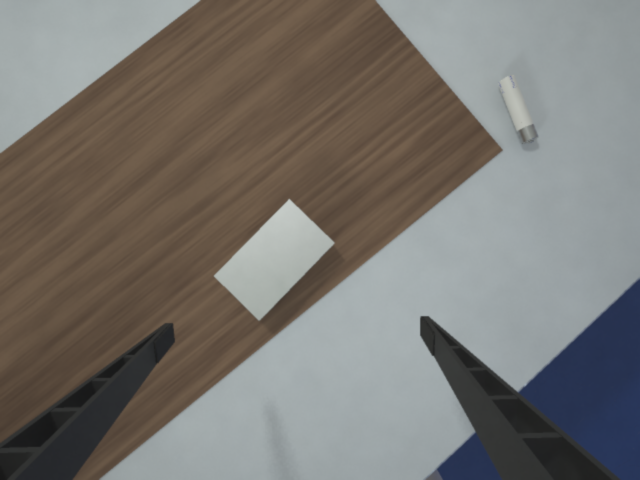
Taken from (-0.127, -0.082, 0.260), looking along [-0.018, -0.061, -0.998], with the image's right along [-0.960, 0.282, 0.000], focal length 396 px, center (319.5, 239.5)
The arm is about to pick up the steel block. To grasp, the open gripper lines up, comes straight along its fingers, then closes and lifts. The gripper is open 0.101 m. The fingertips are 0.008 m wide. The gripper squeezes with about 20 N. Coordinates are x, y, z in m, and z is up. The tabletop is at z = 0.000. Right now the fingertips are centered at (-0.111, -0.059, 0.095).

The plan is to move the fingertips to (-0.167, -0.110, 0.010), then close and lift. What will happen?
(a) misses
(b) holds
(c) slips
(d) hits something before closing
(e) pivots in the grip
d
